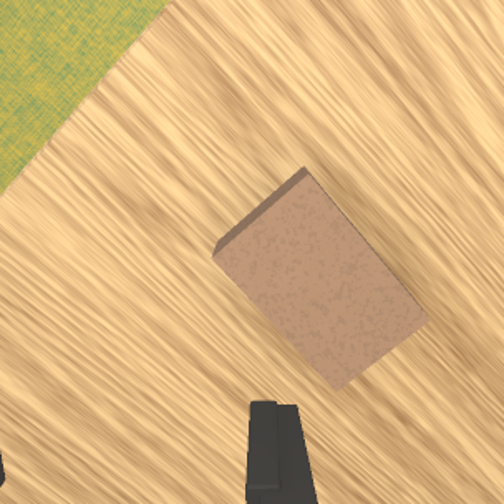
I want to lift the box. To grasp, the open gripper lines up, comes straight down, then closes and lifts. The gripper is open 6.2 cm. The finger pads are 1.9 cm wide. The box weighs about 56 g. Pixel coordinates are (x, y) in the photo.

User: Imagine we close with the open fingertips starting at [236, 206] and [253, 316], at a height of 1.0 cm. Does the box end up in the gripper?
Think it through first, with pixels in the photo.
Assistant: Way in: clear.
The fingers overlap it by 2.7 cm from their tips.
They meet a corner or a slope.
That's too steep for friction to hold.
Answer: No.
